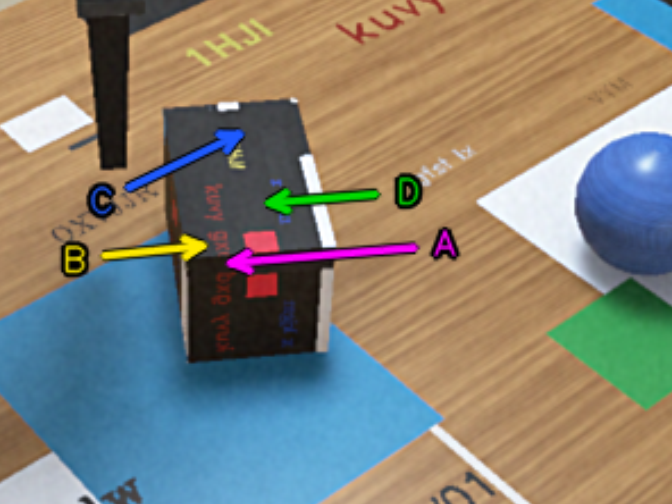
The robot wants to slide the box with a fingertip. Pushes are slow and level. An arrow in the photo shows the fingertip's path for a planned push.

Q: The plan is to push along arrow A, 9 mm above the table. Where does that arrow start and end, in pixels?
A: From (414, 247) to (231, 262)

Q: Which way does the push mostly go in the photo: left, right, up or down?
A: left

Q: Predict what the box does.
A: It slides along with almost no turn.
